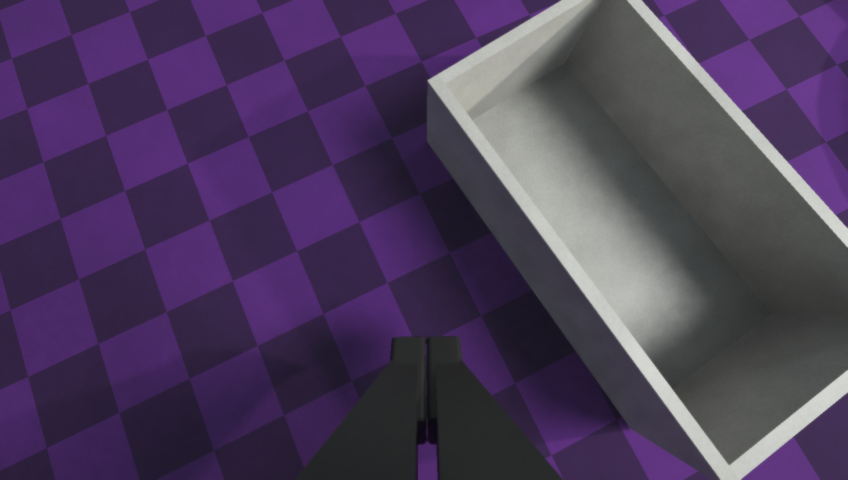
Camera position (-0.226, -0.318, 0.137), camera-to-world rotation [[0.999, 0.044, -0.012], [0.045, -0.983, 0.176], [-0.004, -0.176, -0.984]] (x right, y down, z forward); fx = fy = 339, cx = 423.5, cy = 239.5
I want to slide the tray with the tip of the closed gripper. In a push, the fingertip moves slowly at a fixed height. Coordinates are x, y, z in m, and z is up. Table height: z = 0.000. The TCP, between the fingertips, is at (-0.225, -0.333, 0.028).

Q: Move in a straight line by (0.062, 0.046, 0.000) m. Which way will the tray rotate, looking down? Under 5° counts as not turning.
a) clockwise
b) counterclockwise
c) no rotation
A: c
